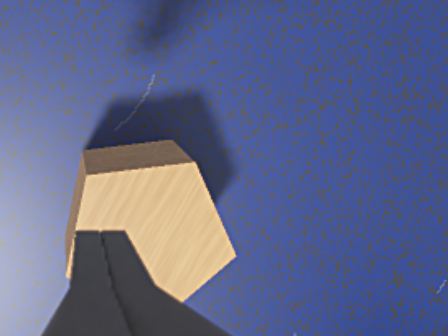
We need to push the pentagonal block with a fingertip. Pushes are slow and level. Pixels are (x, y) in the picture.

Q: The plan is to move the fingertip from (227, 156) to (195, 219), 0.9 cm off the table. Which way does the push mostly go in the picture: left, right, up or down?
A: down

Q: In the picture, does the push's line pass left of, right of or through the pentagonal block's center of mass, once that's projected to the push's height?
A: Right of it

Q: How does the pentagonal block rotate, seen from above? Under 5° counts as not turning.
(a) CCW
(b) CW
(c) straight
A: b
